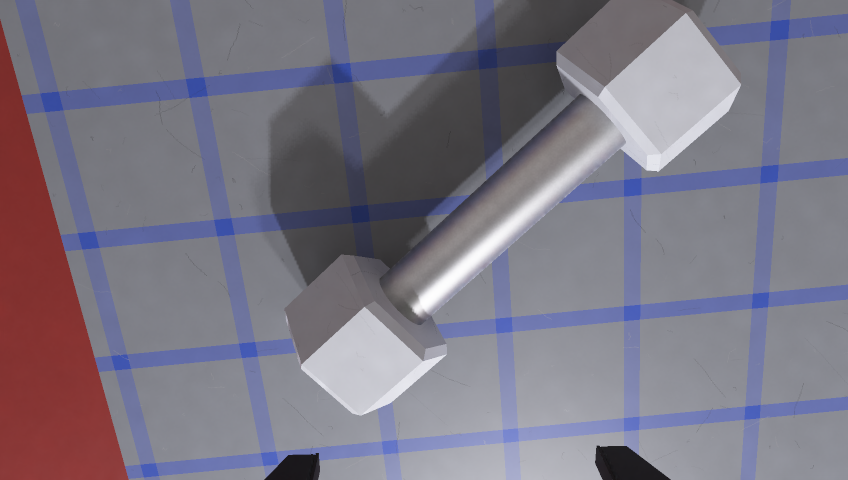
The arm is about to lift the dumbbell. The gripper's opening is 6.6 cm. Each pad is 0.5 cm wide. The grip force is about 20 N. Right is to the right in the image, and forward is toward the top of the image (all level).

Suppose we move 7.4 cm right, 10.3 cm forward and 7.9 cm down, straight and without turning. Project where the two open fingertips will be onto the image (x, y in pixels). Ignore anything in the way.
(575, 18) and (783, 15)

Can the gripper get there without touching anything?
Yes

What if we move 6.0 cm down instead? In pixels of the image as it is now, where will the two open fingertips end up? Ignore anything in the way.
(344, 345) and (543, 341)

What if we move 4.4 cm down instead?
(338, 370) and (554, 365)

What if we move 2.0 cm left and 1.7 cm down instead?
(253, 421) and (503, 414)
